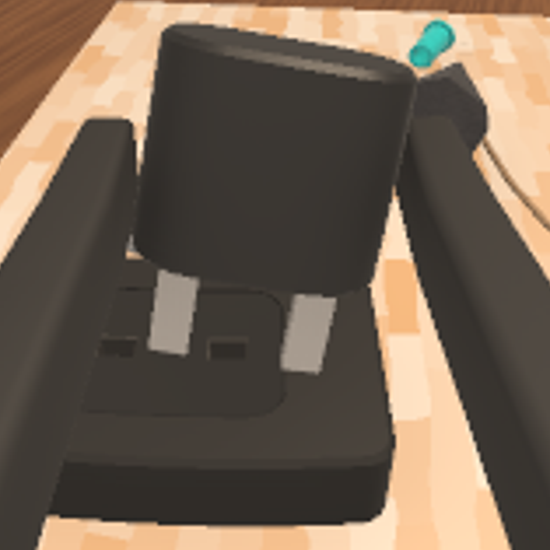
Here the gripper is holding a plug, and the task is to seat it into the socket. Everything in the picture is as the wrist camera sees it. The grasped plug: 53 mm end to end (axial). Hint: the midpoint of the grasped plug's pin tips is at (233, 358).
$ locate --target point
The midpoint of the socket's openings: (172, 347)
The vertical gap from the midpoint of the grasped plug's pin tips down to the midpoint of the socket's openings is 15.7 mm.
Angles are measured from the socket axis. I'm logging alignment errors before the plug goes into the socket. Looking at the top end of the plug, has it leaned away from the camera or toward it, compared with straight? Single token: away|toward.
away

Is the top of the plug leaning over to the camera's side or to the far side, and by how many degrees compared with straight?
To the far side, 14 degrees.

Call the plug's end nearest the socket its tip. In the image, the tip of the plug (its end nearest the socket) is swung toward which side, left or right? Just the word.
left

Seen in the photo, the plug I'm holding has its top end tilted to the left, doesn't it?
No

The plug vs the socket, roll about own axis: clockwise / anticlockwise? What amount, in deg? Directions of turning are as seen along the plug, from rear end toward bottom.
0 degrees

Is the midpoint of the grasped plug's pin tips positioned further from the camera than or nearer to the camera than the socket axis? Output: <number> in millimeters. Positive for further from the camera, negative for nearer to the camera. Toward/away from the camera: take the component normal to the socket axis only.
-18.7
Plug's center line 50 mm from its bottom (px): (288, 68)
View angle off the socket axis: 44 degrees
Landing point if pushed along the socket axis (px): (237, 416)
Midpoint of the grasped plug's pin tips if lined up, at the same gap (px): (165, 289)
